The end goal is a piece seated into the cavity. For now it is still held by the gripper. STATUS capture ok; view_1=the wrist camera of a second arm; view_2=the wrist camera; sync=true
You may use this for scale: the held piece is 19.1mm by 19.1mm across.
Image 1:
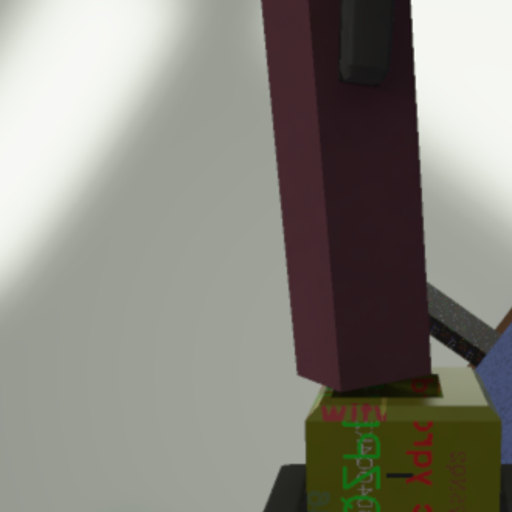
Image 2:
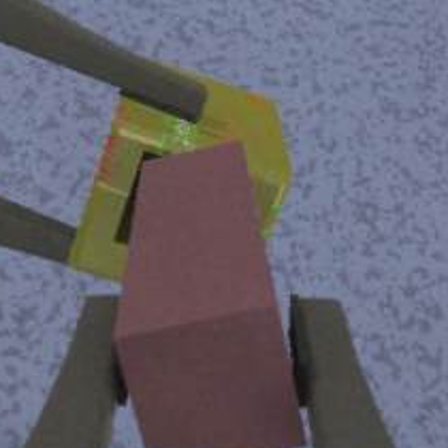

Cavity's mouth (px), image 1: (388, 385)
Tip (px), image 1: (362, 374)
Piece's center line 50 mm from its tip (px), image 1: (341, 99)
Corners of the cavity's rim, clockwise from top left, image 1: (340, 374), (438, 374), (443, 398), (330, 398)
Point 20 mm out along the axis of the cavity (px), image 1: (387, 278)
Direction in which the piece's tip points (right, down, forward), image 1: [0.06, 0.97, 0.21]
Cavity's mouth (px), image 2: (177, 212)
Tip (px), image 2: (203, 197)
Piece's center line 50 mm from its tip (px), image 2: (208, 308)
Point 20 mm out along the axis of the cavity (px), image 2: (174, 256)
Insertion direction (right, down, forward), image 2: [-0.01, -0.34, 0.94]
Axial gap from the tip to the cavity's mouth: 1.3 mm
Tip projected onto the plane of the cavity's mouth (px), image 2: (203, 195)
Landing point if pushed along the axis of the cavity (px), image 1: (362, 381)

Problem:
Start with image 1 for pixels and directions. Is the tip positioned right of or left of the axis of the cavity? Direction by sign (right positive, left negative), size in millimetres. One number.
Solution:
-4.8

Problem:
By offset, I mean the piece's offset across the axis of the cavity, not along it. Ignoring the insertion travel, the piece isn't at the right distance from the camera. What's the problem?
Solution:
It's too far from the camera.

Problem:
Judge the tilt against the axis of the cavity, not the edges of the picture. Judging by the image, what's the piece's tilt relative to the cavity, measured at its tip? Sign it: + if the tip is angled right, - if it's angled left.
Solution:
4°

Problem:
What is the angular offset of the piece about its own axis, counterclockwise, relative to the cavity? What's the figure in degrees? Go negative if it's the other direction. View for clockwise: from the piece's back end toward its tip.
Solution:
32

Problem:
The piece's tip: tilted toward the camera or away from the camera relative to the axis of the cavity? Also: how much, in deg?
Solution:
0°

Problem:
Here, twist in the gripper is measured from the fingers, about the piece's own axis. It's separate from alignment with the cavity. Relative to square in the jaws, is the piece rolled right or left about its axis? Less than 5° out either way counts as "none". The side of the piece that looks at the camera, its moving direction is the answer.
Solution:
Right

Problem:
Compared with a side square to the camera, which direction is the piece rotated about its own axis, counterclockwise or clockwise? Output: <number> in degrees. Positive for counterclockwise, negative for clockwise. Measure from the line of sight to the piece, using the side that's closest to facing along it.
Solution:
28

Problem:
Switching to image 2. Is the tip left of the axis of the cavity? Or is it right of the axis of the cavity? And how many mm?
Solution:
Right, 4.9 mm

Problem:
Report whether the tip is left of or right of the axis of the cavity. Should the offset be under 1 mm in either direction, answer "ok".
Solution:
Right
